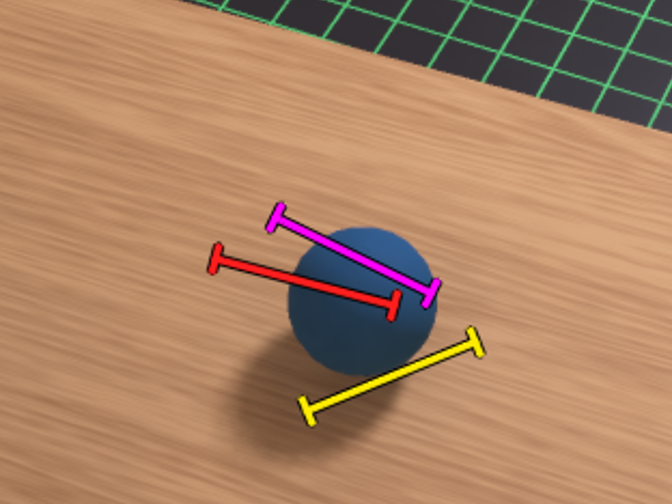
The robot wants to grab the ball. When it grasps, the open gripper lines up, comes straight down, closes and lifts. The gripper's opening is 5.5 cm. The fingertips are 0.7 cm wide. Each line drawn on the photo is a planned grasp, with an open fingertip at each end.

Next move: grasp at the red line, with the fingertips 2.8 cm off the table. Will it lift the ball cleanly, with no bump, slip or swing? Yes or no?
No
